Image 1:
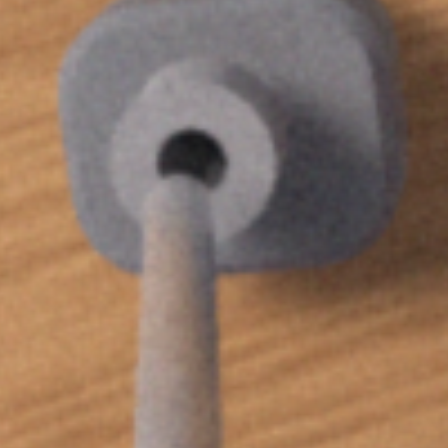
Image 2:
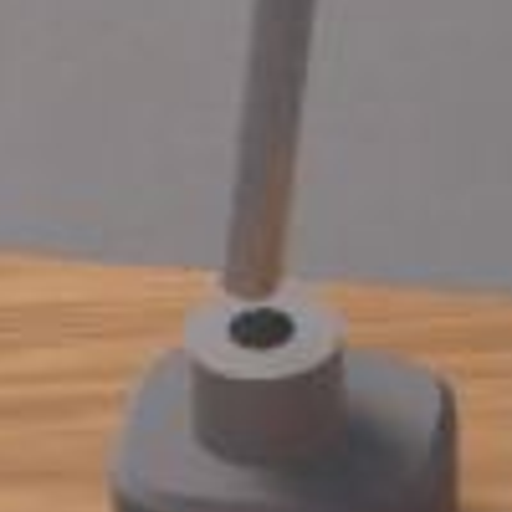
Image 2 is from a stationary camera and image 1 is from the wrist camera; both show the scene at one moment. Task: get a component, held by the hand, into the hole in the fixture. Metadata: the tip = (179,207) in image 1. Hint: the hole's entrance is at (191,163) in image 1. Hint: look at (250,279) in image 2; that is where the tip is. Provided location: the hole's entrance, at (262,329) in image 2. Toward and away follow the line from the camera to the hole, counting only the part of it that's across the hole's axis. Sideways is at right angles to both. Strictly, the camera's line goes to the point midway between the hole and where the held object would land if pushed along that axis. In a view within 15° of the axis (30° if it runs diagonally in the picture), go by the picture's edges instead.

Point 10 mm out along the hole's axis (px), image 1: (178,187)
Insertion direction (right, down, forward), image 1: [0.15, -0.21, 0.97]
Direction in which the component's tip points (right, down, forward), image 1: [0.00, -0.25, 0.97]
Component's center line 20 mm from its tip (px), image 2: (267,136)
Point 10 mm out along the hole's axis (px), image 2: (258,255)
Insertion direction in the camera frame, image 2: [0.04, 0.71, 0.70]
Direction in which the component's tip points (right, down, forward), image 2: [-0.08, 0.65, 0.76]
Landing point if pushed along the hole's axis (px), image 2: (254,342)
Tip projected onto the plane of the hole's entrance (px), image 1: (191,186)
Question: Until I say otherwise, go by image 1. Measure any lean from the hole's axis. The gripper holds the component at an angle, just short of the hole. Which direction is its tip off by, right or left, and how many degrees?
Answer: Left, 8 degrees
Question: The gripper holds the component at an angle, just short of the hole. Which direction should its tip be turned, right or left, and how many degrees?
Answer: Right, 8 degrees
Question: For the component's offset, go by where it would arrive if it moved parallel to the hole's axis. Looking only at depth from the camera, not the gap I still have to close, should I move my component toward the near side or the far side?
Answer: Toward the near side.
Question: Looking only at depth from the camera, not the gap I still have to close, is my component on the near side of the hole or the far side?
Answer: It's on the far side.
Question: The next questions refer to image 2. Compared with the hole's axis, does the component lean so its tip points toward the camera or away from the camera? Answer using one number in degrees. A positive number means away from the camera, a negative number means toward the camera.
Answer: +5
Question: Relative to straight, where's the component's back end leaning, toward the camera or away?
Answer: It's leaning toward the camera.
